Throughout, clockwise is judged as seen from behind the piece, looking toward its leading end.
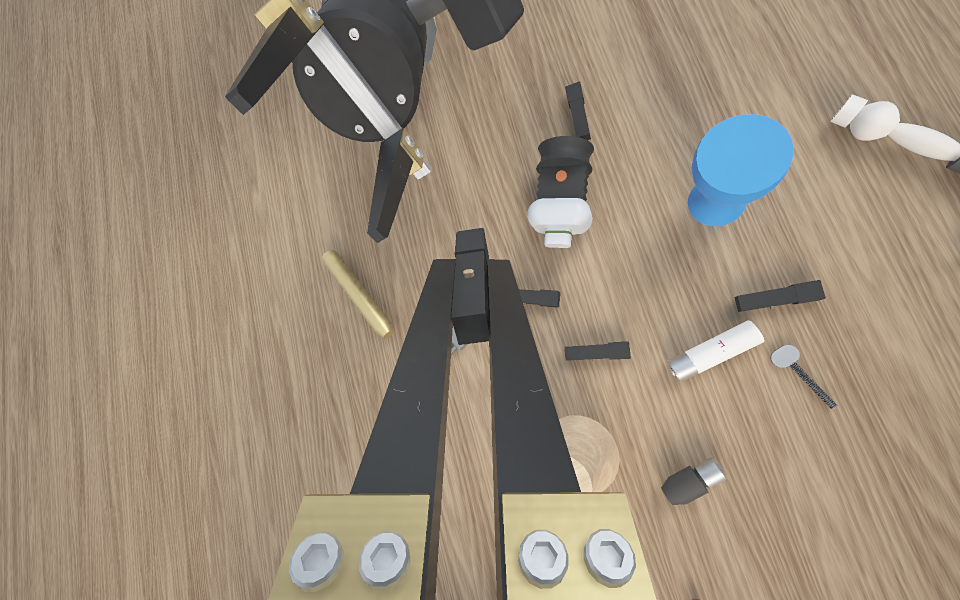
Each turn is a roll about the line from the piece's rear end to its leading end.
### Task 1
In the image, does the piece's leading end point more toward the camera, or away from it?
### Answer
Away
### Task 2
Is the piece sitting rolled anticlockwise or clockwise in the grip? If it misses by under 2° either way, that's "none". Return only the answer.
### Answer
Anticlockwise
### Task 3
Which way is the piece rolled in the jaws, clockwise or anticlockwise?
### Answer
Anticlockwise
